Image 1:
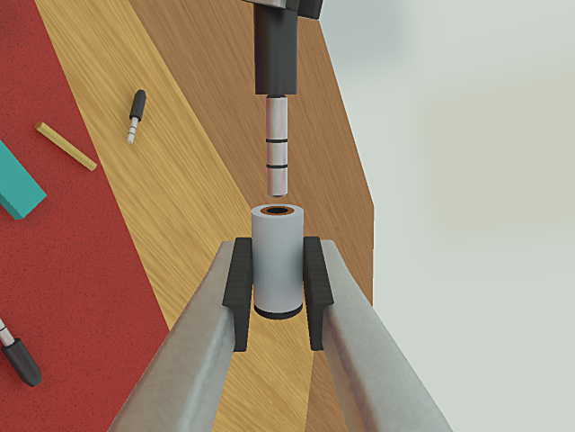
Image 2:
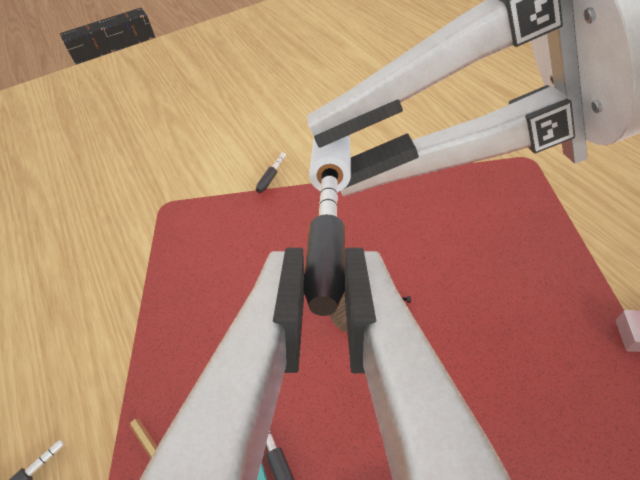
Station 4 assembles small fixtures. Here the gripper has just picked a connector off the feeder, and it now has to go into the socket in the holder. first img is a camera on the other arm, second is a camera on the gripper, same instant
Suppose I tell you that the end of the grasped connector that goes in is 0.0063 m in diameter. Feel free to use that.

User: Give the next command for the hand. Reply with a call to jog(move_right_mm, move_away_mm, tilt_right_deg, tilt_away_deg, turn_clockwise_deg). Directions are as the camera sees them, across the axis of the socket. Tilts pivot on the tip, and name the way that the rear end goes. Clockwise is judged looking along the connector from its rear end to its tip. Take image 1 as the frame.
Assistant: jog(0.0, 0.0, 0, 0, 0)
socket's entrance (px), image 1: [277, 210]
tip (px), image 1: [277, 195]
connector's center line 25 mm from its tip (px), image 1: [276, 112]
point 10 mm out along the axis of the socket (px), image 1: [277, 179]
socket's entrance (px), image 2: [329, 175]
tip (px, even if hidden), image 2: [329, 181]
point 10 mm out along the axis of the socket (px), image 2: [329, 189]
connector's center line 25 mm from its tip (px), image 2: [327, 220]
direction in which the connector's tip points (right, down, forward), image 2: [0.05, -0.62, 0.78]
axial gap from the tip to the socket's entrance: 4.8 mm
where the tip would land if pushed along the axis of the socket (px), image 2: [329, 175]
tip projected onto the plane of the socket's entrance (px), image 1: [277, 210]
